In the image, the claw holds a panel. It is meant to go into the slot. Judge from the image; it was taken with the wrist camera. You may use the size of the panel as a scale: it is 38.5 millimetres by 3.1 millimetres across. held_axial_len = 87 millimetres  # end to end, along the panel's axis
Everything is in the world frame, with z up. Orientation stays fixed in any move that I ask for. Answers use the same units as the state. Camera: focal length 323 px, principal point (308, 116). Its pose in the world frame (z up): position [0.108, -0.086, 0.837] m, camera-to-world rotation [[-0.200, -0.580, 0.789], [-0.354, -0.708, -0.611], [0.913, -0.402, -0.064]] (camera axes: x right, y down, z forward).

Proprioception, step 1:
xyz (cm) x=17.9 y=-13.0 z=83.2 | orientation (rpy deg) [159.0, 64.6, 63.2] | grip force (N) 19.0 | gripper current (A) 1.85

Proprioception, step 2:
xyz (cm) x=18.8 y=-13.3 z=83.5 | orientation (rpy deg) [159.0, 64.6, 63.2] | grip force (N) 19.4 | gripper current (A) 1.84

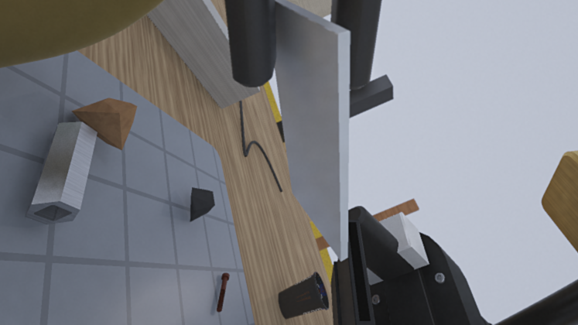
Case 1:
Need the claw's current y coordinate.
-13.3 cm
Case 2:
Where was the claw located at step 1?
x=17.9 y=-13.0 z=83.2
